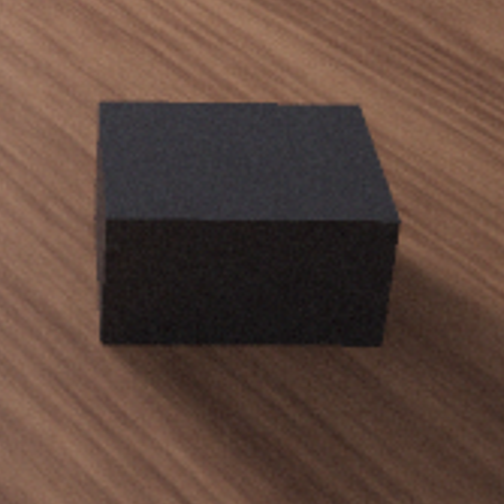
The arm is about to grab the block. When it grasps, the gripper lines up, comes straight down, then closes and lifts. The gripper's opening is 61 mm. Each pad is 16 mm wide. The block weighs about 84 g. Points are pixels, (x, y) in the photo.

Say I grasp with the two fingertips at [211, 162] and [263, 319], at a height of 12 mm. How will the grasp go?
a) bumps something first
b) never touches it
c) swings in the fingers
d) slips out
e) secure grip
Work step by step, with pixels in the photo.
Way in: clear.
The fingers overlap it by 21 mm from their tips.
Width at the pads: 48 mm
Once gripped, the pads press on it about 5° from head-on.
Weight: about 84 g
Center of mass: [236, 219], 1 mm horizontally from the middle of where it's gripped
The pads can hold that.
Answer: e
